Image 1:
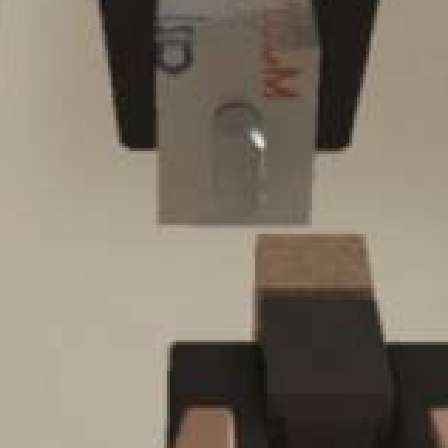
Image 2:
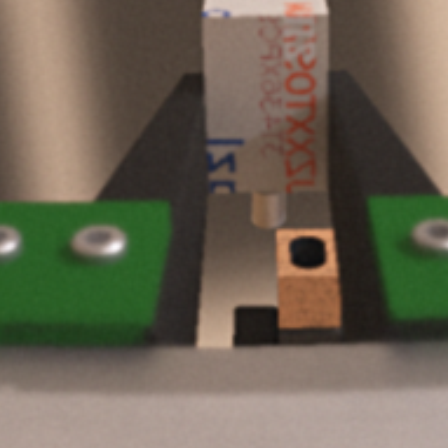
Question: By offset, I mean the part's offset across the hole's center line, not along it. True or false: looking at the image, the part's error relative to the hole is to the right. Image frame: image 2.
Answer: False

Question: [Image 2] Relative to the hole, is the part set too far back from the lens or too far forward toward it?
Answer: Too far forward toward the lens, 7 mm.
